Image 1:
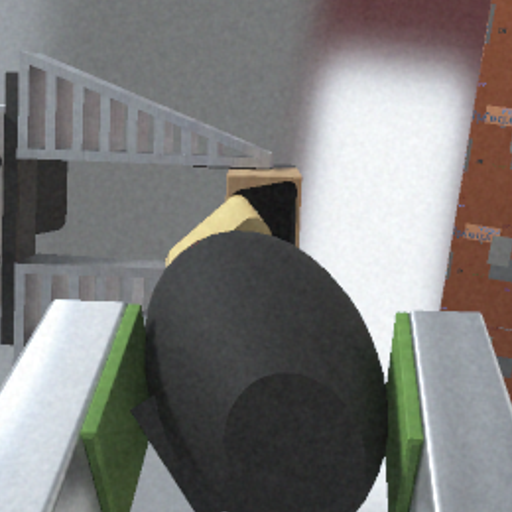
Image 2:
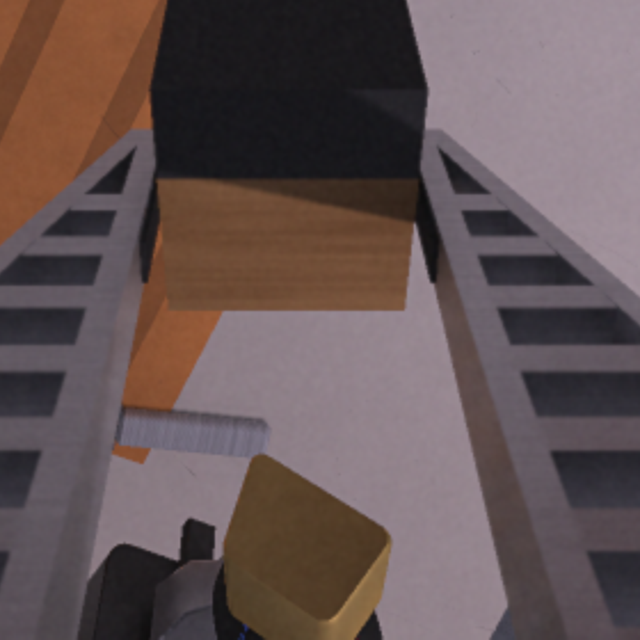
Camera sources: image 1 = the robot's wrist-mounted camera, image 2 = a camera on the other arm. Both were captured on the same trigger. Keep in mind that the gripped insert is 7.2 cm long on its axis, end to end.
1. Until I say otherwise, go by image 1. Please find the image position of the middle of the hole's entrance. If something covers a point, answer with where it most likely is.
x=262, y=229
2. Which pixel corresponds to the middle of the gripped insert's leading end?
x=234, y=278
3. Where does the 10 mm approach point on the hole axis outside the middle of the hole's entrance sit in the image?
x=262, y=235
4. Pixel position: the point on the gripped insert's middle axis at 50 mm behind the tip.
x=267, y=371
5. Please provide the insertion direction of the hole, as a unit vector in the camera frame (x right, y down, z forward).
[-0.15, -0.05, 0.99]
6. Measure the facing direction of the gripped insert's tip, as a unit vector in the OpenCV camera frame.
[-0.27, -0.05, 0.96]
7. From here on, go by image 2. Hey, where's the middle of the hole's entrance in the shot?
x=285, y=249
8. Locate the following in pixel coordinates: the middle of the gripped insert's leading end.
x=299, y=537
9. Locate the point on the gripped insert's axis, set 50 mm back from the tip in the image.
x=296, y=627
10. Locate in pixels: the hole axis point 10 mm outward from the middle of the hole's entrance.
x=285, y=292
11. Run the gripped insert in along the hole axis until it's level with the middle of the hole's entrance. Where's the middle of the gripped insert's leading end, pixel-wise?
x=305, y=282
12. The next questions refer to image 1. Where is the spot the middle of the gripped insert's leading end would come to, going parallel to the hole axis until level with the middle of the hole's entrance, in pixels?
x=242, y=219
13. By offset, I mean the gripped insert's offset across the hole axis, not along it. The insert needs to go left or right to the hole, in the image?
Right
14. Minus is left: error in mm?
-6.4 mm
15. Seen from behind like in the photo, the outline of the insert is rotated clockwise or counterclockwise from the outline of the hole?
counterclockwise
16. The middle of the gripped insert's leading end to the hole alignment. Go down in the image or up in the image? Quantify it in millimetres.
down, 3.3 mm
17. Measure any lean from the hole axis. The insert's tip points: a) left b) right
a
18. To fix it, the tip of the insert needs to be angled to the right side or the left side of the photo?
It needs to be angled to the right side.
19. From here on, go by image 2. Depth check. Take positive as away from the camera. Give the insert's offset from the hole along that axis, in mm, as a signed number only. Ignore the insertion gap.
-6.5
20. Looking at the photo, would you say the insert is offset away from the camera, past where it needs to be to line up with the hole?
No
